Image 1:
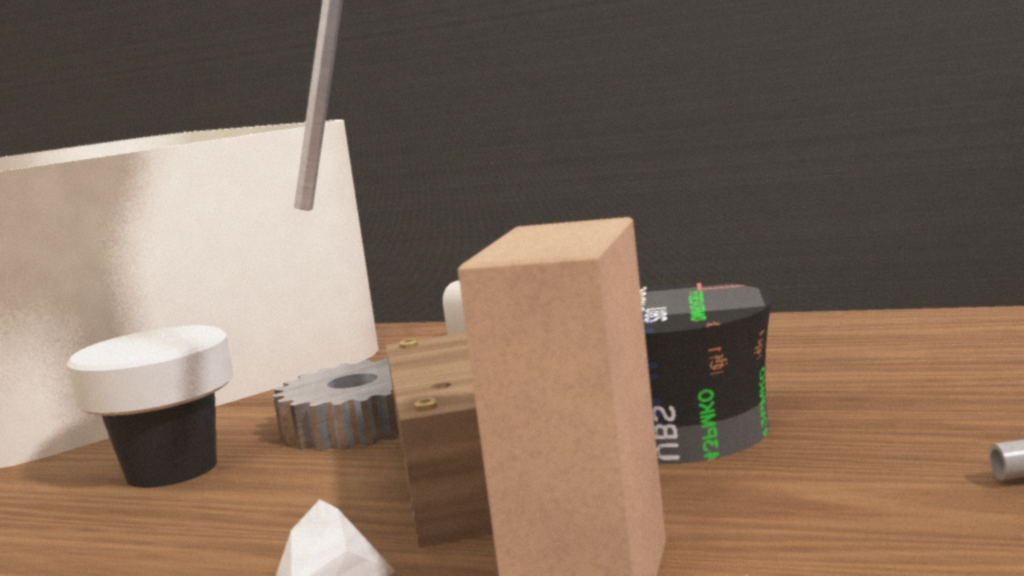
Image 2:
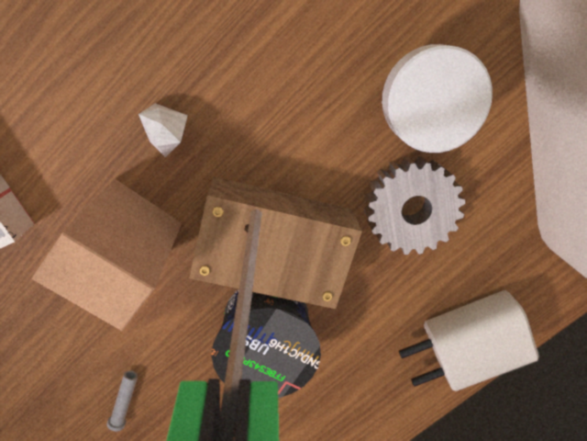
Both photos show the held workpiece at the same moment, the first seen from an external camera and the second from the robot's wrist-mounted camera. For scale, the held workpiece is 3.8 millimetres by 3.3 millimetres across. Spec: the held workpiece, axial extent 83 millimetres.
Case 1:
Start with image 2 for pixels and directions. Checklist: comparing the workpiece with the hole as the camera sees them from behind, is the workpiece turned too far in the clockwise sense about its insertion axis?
No
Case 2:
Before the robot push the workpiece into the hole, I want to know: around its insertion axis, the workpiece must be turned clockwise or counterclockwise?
Clockwise
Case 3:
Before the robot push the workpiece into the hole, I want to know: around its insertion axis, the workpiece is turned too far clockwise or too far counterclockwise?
Too far counterclockwise
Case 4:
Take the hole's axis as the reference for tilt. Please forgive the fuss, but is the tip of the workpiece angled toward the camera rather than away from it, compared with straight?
Yes
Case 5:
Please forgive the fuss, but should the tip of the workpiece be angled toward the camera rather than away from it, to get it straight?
No
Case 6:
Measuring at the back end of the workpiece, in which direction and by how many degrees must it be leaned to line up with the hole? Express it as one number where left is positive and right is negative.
-3°
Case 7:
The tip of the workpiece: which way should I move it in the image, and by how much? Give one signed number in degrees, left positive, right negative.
3°
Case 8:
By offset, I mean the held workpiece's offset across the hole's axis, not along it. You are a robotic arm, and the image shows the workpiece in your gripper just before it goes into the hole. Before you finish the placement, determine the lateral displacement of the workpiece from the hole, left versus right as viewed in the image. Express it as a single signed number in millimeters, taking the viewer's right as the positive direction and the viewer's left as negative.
+2.0 mm
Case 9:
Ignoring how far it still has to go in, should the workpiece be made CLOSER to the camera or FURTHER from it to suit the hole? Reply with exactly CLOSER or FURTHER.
FURTHER
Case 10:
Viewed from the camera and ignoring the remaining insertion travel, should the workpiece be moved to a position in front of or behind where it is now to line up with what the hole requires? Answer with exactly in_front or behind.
behind
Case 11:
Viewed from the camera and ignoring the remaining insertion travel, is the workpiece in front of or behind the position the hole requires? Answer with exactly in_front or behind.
in_front
